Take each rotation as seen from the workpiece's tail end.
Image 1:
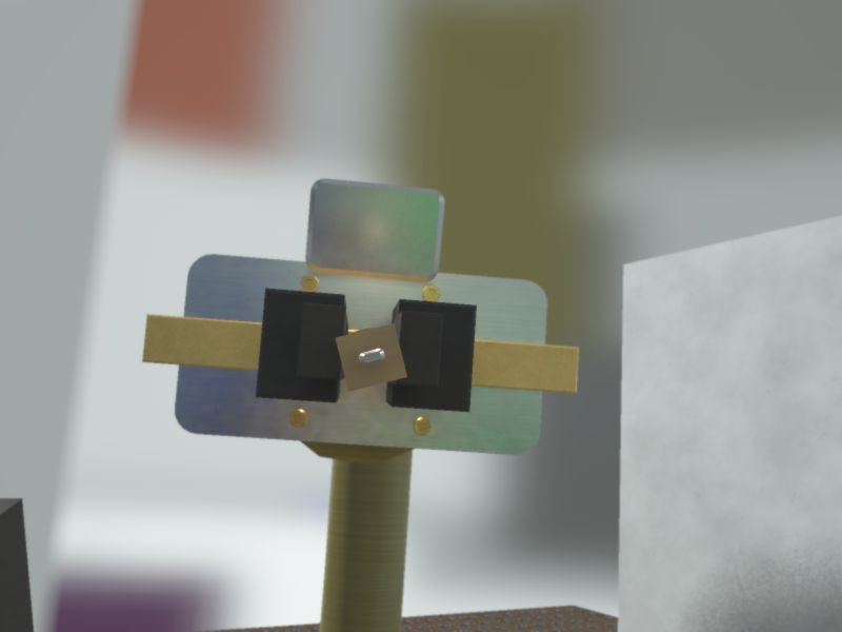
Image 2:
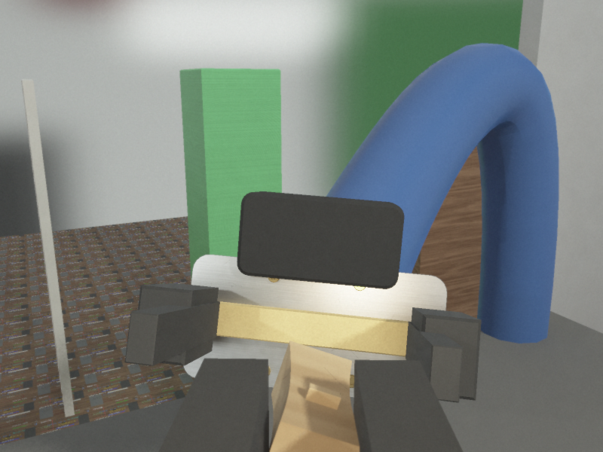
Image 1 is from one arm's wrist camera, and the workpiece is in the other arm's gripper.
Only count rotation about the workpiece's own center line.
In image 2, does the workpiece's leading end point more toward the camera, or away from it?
Away
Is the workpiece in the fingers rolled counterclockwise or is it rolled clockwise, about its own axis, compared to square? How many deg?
Clockwise, 18°
